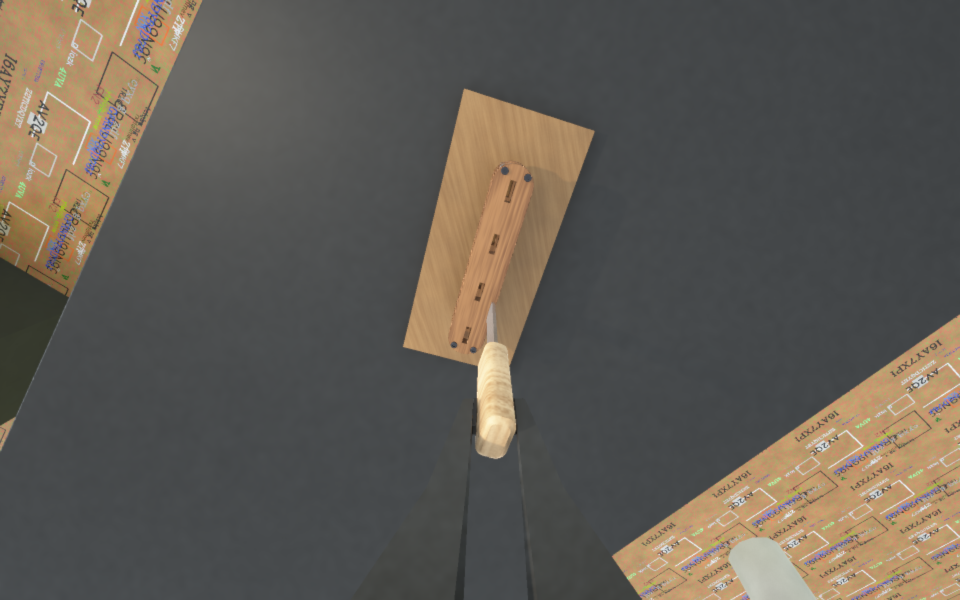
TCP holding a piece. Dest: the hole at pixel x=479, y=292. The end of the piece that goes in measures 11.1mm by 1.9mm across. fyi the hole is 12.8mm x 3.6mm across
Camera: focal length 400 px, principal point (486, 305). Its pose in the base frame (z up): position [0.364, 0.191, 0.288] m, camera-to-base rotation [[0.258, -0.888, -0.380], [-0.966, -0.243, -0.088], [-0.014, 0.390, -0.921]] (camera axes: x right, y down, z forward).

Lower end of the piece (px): (490, 307)
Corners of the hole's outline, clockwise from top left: (479, 282), (485, 283), (479, 301), (474, 300)
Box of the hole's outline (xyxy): [474, 282, 485, 301]
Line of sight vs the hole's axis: 21 deg
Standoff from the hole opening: 0 mm
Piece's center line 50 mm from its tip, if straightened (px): (490, 344)
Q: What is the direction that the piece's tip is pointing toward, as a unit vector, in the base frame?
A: [-0.05, 0.00, -1.00]
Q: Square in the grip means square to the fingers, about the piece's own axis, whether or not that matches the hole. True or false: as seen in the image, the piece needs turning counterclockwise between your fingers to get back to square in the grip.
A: True
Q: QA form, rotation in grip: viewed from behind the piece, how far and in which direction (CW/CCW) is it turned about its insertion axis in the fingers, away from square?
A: 19° CW
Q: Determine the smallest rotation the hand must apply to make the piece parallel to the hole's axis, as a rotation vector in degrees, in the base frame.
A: [0, -3, 0]
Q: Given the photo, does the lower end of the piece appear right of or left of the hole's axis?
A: Right
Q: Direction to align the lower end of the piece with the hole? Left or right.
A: Left
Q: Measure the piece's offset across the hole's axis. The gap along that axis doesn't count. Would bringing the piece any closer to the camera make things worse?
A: No
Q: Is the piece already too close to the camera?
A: No
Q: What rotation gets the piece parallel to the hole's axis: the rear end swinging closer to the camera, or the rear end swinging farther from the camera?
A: Farther
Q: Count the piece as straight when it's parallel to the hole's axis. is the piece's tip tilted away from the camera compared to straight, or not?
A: yes
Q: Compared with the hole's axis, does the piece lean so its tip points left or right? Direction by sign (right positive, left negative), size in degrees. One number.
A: -1
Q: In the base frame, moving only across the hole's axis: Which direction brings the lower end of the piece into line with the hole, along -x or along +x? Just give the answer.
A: +x
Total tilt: 3 deg
